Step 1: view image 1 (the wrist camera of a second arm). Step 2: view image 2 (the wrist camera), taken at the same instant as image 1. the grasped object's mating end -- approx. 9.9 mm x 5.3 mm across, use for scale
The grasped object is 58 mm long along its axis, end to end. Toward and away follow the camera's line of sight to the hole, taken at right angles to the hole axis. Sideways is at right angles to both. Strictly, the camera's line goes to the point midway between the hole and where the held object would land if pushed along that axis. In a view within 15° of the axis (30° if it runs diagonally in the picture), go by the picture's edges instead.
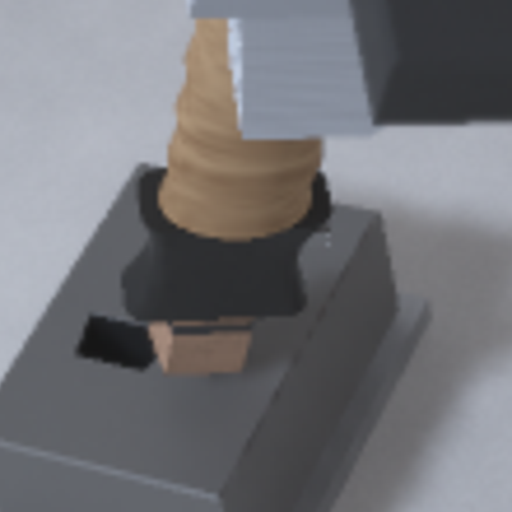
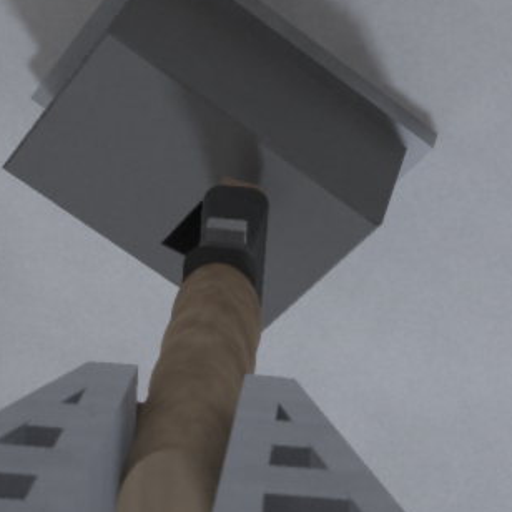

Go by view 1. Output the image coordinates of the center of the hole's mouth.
(121, 342)
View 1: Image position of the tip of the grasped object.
(199, 352)
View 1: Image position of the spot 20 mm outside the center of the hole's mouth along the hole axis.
(79, 211)
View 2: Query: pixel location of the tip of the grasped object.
(243, 213)
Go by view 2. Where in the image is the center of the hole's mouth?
(199, 235)
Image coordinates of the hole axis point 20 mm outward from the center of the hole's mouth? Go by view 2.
(142, 347)
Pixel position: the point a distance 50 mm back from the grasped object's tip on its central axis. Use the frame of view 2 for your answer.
(183, 461)
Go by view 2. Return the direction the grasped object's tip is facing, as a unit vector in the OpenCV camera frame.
[-0.02, -0.34, 0.94]
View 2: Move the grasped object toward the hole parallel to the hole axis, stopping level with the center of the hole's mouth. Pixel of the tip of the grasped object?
(250, 197)
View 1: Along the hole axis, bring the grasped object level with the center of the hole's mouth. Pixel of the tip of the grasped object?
(205, 373)
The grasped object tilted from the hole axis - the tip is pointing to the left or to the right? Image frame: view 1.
left
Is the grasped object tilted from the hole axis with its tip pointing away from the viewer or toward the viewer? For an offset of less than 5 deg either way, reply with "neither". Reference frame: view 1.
away
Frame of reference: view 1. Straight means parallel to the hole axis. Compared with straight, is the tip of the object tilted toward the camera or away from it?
The tip is tilted 13° away from the camera.
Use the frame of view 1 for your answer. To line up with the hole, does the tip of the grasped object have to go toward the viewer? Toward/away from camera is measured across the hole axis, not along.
no
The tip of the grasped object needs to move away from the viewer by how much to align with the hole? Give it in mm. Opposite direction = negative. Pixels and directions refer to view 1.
7.7
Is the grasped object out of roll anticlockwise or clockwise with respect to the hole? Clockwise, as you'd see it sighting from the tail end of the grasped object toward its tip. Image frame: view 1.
anticlockwise
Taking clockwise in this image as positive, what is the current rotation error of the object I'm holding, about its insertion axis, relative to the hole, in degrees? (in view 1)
-33°
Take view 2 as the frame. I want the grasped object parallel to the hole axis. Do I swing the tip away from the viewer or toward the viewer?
toward
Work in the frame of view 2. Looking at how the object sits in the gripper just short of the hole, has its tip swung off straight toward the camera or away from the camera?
Its tip has swung 19° away from the camera.
